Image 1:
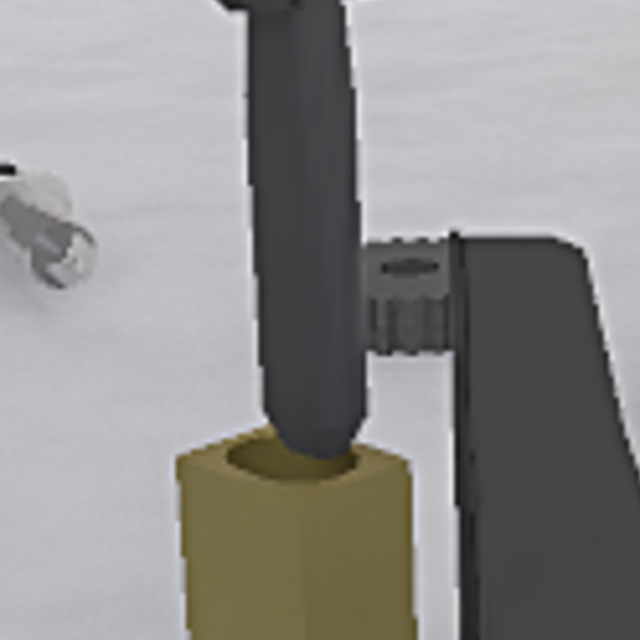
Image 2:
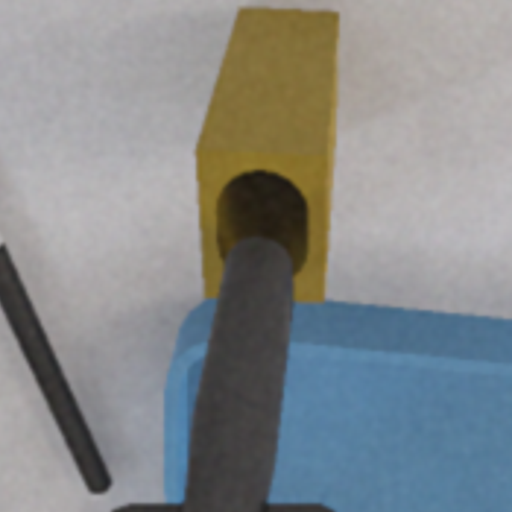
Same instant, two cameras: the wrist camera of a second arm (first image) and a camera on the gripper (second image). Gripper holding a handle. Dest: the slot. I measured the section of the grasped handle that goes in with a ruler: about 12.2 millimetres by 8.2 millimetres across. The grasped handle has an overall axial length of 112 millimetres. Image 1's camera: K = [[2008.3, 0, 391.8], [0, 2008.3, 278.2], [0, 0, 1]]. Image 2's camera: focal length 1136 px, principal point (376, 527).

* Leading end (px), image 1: (316, 447)
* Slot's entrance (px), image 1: (292, 457)
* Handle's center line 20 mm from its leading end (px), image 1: (307, 260)
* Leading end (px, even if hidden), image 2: (262, 267)
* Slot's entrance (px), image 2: (262, 230)
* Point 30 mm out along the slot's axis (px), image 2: (240, 359)
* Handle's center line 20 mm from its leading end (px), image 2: (248, 352)
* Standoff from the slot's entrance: 2.2 mm
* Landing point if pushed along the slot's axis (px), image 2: (264, 259)
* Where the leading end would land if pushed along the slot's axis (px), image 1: (317, 466)

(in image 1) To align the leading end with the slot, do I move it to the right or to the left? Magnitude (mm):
2.6 mm left

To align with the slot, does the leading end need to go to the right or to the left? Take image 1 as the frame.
Left

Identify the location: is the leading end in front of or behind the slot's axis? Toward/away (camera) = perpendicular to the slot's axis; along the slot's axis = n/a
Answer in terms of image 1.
In front

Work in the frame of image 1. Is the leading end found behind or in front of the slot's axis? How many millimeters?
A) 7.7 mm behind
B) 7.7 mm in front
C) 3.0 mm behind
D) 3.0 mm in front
D

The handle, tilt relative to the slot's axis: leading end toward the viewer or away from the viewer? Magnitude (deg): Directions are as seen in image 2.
0°

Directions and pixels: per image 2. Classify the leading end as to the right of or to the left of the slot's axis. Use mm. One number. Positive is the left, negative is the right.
-0.7

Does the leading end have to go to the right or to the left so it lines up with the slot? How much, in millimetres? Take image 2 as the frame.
0.7 mm left
